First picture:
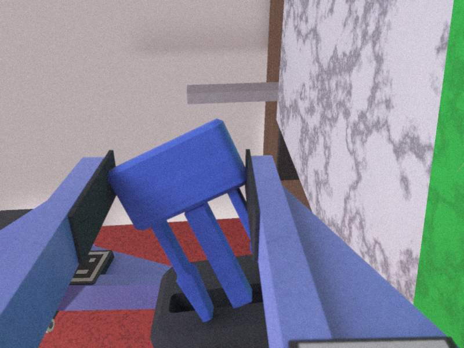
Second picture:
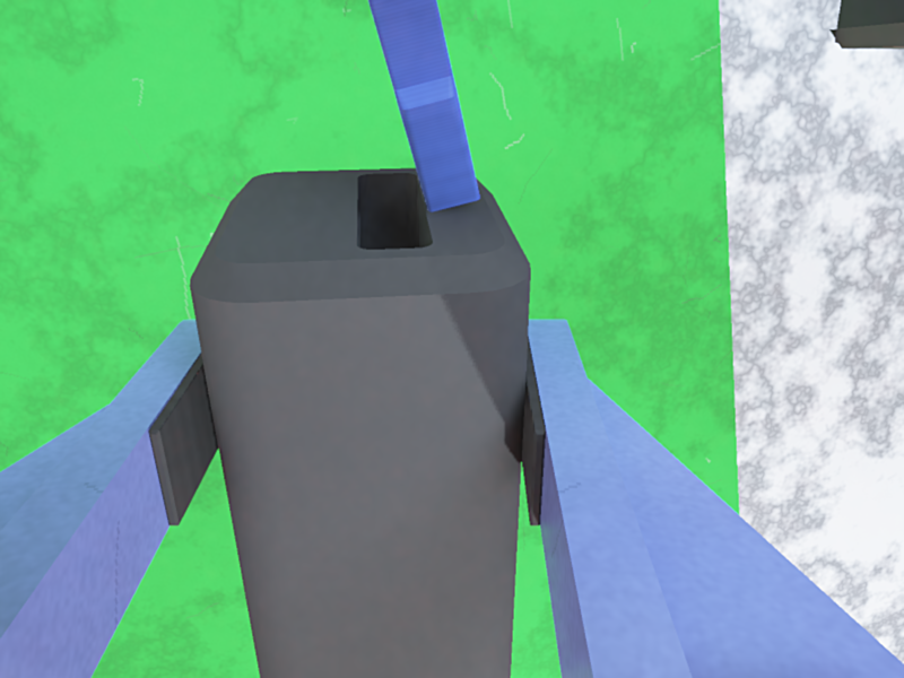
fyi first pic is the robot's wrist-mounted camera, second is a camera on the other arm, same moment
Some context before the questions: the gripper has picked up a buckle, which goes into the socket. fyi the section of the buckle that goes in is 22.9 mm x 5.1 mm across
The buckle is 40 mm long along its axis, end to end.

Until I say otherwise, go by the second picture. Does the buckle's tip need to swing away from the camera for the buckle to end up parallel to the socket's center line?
No

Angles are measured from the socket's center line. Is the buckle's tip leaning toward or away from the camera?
It's leaning away from the camera.

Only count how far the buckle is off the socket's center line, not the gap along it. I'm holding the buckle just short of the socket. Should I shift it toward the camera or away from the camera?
I should shift it toward the camera.

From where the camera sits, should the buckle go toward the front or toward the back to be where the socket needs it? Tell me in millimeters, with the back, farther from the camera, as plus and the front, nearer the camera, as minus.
-7 mm

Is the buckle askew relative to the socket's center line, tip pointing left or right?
Right

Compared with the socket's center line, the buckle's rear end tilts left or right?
Left

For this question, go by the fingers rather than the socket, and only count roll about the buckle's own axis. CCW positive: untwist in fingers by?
+4°

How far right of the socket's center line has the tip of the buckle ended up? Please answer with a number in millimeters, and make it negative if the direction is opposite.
5

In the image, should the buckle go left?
Yes
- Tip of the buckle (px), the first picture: (243, 300)
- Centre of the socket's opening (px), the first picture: (217, 297)
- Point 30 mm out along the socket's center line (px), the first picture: (196, 194)
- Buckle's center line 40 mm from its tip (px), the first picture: (163, 145)
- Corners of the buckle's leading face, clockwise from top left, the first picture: (205, 309), (283, 277), (285, 289), (203, 322)
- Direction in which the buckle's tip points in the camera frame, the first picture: [0.43, 0.88, 0.20]
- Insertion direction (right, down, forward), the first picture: [0.13, 0.88, 0.46]
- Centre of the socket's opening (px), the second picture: (390, 205)
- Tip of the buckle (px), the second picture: (440, 149)
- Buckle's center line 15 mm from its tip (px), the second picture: (405, 8)
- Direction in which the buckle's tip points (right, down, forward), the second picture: [0.20, 0.67, 0.72]
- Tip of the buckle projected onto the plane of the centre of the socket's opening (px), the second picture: (441, 184)
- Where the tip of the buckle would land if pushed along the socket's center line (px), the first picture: (245, 311)
